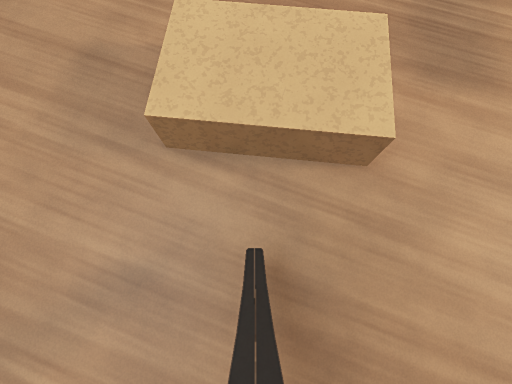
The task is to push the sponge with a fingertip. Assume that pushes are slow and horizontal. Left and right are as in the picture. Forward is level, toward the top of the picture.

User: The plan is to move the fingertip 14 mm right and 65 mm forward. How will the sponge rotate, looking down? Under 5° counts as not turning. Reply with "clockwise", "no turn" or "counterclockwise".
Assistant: counterclockwise

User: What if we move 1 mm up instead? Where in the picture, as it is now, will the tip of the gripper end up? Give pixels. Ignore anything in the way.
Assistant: (254, 252)
